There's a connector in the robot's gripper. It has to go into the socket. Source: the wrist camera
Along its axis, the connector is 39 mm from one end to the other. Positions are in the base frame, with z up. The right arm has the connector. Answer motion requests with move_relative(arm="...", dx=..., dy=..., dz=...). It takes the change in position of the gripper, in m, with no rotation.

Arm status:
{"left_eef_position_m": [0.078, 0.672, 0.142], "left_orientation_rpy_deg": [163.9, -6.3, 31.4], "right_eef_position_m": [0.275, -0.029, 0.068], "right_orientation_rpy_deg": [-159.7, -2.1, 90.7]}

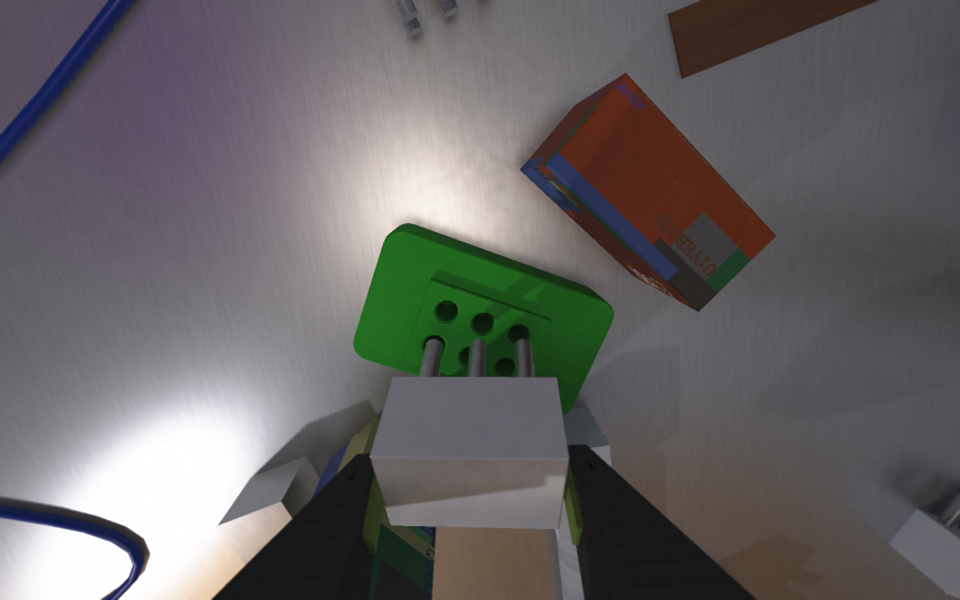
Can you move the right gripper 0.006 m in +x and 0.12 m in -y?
move_relative(arm="right", dx=0.006, dy=-0.120, dz=0.000)
